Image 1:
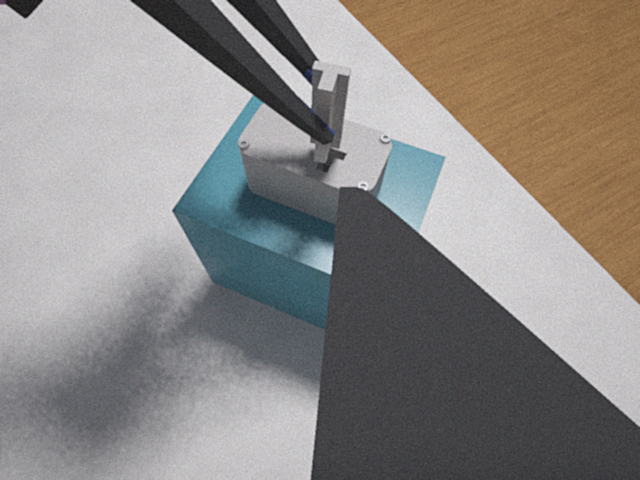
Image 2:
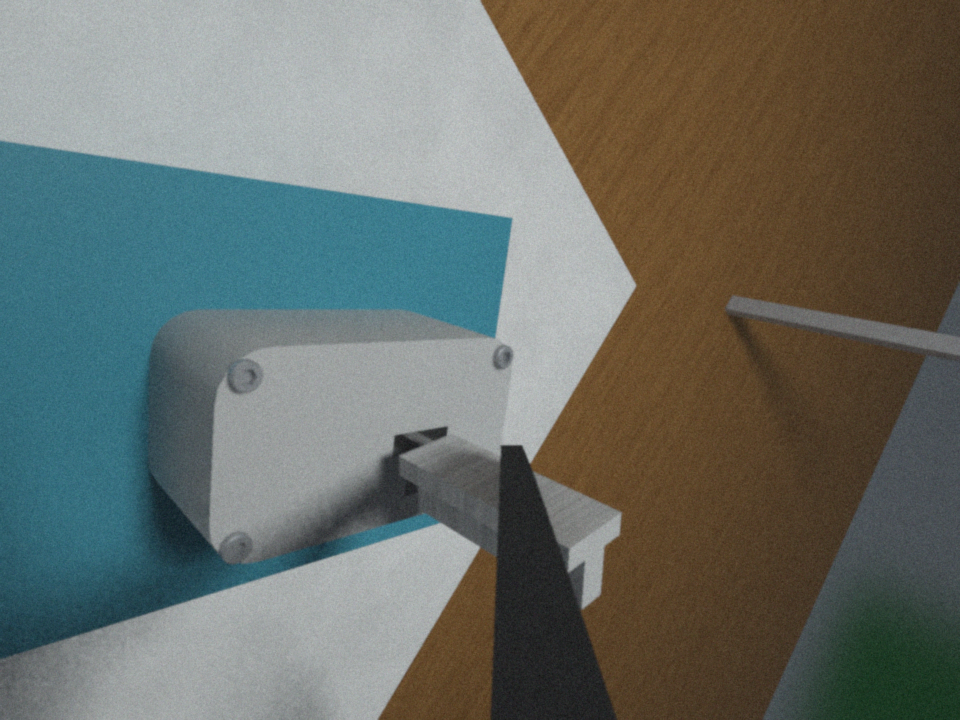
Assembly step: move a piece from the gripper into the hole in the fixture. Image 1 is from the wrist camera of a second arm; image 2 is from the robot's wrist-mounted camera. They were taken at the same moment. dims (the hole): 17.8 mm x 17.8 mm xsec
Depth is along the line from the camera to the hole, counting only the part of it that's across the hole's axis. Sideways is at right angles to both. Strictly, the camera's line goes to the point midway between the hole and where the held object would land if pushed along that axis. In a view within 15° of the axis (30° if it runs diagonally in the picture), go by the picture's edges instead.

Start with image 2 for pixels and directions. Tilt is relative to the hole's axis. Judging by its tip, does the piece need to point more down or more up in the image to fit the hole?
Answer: up
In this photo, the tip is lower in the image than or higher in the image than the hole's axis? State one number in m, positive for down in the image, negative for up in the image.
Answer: 0.0016
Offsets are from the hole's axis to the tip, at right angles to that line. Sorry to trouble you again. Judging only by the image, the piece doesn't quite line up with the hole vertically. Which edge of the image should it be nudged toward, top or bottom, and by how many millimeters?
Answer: Top, 1.6 mm
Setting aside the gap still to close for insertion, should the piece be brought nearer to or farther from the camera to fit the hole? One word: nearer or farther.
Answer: farther
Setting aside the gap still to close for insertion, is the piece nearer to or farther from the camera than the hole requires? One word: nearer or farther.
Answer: nearer
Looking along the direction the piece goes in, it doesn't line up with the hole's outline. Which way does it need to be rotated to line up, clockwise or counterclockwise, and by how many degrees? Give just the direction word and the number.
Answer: clockwise 10.0
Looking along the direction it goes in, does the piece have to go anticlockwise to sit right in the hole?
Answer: No
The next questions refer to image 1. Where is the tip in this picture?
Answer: (323, 150)
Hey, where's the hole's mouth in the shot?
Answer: (327, 159)
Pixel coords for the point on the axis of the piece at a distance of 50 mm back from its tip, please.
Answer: (329, 78)
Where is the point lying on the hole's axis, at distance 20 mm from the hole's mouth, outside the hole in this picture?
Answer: (328, 135)
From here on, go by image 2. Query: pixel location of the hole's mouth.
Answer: (418, 462)
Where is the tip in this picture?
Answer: (427, 474)
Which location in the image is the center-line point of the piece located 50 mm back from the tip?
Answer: (590, 565)
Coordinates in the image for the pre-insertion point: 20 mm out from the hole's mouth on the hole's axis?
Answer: (469, 492)
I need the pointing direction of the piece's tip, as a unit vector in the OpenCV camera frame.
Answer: [-0.70, -0.24, 0.67]
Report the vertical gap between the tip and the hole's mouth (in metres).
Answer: 0.0070 m
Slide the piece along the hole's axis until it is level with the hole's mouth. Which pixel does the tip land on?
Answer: (410, 464)
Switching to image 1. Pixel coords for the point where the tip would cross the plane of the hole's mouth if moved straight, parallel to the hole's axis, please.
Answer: (323, 158)
